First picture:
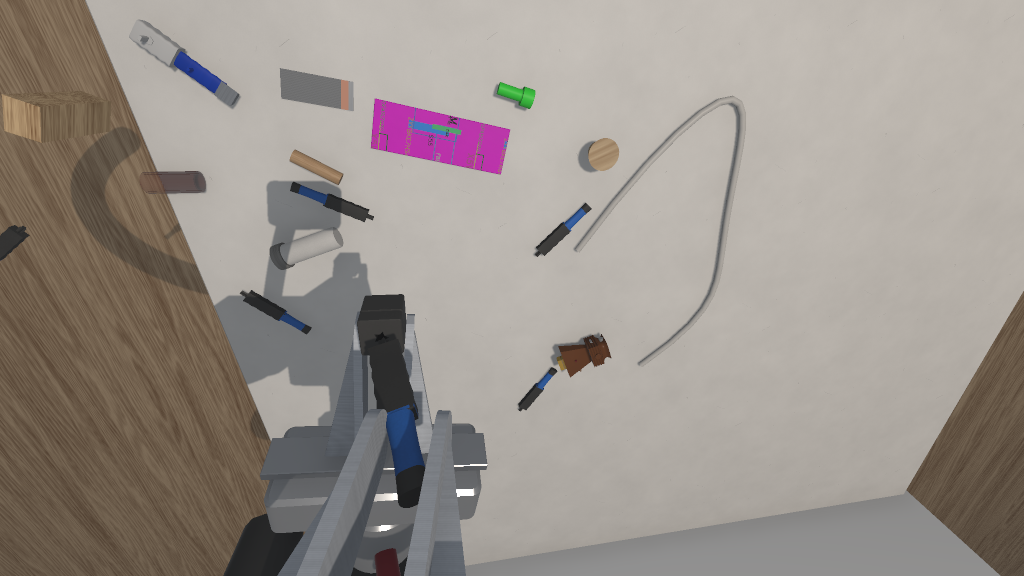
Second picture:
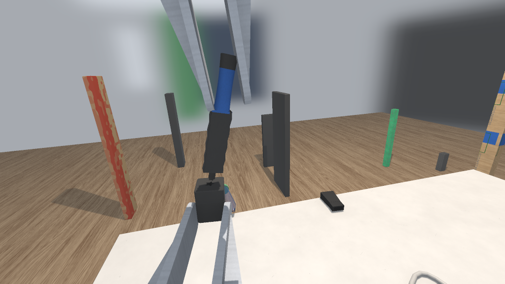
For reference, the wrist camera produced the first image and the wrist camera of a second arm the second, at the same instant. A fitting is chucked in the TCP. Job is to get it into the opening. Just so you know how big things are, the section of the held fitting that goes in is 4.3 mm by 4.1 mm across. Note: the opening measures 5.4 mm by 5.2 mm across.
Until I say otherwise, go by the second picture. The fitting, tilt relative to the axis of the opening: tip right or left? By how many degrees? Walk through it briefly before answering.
Tip at (211, 179)
50 mm back along its center line: (222, 102)
If it were straight, that would be at (204, 101)
The difference has a component of 17.7 px right
At about 1.77 px/mm, that's 17.7 / 1.77 = 10.0 mm
Its tail end leans asin(10.0 / 50) = 12° that way, so its tip points left
Answer: 12° left
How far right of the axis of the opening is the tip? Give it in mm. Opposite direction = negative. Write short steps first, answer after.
Tip at (211, 179), opening at (209, 183)
Gap along the axis ≈ 3.1 mm
Pushed straight in, it lands at (211, 183)
Its miss has a component of 2.0 px right
Scale that way ≈ 1.57 px/mm
Offset = 2.0 / 1.57 = 1.3 mm
Answer: 1.3
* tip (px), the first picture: (383, 341)
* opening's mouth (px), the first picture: (381, 338)
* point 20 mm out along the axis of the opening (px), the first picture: (375, 367)
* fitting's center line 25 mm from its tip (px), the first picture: (391, 378)
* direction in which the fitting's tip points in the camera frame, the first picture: [-0.37, -0.46, 0.81]
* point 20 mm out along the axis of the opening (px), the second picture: (207, 155)
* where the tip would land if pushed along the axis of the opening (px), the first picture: (384, 337)
